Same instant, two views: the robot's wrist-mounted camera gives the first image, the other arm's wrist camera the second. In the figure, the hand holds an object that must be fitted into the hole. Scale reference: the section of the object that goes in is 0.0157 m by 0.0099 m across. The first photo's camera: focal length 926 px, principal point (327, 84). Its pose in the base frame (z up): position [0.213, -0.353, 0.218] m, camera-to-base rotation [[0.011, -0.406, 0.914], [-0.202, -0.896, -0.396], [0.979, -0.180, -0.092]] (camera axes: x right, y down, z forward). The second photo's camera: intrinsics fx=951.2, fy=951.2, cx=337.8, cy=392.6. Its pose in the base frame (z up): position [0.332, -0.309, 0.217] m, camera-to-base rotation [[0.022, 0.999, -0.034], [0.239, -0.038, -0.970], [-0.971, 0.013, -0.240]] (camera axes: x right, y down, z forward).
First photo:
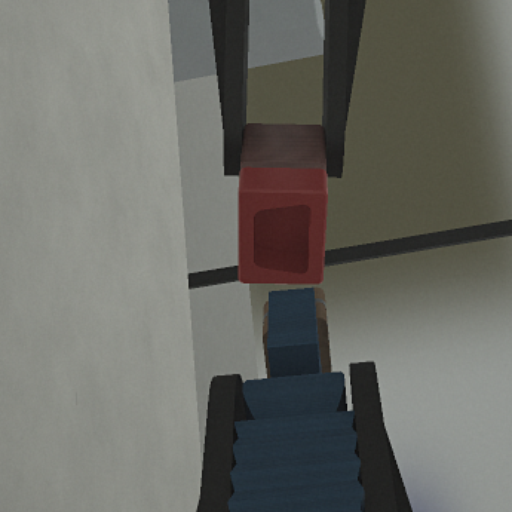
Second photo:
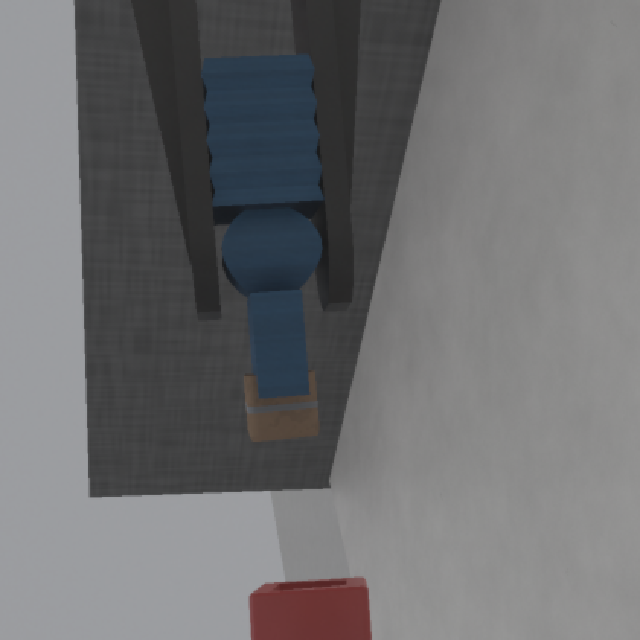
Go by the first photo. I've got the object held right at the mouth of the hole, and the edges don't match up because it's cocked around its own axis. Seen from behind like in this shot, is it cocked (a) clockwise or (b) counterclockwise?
b

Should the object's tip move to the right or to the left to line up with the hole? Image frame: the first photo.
Left

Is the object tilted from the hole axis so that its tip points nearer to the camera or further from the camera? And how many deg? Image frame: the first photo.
10 deg further
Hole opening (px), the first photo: (281, 239)
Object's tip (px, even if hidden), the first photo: (297, 329)
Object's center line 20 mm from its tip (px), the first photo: (299, 411)
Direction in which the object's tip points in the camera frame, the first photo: [-0.05, -0.33, 0.94]
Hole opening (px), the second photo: (311, 584)
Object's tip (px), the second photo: (283, 434)
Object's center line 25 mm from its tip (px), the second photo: (269, 263)
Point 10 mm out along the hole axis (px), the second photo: (306, 514)
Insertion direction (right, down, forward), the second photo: [0.07, 0.99, -0.13]
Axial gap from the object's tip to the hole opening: 21.7 mm
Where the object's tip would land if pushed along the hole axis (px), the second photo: (292, 585)
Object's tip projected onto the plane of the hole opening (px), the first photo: (297, 242)

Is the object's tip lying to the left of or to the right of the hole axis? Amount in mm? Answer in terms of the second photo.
2.8 mm left
